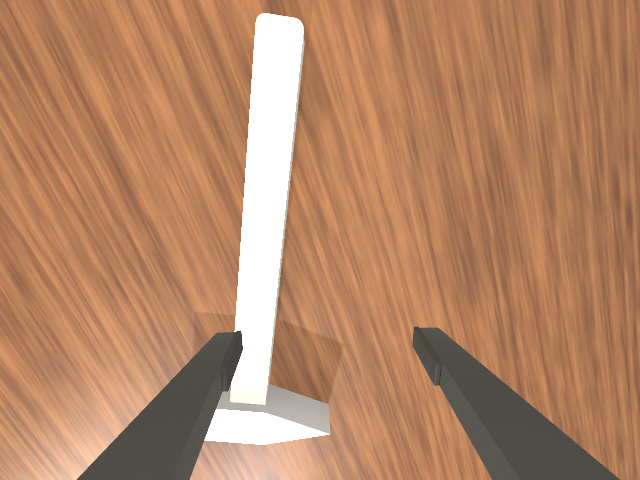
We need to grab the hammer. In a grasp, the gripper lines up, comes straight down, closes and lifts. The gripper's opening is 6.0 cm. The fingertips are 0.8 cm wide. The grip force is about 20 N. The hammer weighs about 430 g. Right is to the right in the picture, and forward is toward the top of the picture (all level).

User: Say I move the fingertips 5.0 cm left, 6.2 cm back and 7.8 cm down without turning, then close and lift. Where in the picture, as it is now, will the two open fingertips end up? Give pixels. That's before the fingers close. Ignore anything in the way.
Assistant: [196, 357] and [290, 355]

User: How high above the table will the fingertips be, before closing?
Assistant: 1.0 cm

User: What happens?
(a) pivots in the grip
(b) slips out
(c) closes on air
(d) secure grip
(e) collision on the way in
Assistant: d
